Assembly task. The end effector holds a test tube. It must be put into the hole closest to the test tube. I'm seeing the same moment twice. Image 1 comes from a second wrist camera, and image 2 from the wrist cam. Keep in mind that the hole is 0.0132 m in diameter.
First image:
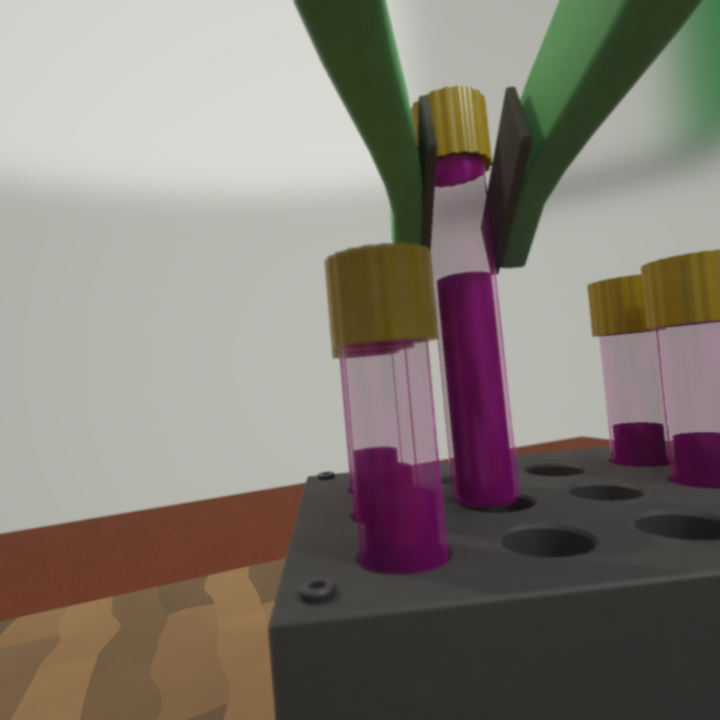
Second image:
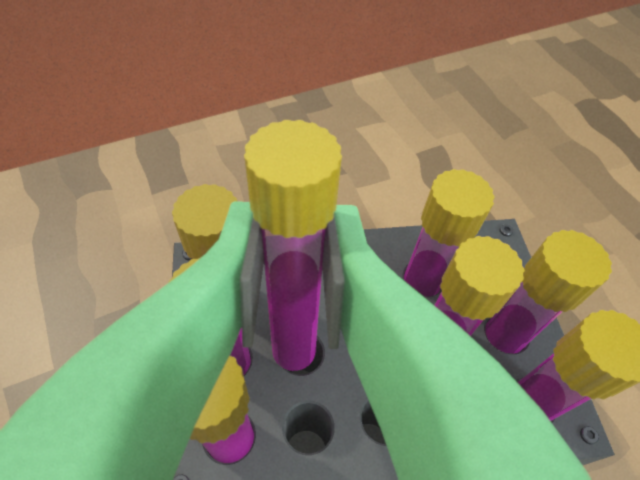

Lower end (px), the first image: (486, 500)
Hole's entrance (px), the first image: (497, 501)
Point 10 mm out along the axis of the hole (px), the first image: (492, 449)
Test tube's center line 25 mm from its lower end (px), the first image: (473, 371)
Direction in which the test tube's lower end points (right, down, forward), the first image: [0.08, 0.99, -0.08]
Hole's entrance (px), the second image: (301, 352)
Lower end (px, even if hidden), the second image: (293, 351)
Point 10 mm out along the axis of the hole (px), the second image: (301, 339)
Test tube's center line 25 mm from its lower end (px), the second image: (293, 310)
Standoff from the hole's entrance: 0.4 mm
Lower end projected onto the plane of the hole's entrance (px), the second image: (293, 351)
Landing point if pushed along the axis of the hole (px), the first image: (486, 502)
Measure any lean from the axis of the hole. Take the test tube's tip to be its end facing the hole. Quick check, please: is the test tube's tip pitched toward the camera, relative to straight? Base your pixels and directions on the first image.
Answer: Yes
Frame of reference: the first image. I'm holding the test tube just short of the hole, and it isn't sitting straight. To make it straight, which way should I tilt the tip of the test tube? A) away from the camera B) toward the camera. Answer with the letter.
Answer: A
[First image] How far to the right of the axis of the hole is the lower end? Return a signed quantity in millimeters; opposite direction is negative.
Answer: -2.1
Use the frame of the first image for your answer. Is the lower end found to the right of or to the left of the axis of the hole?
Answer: Left
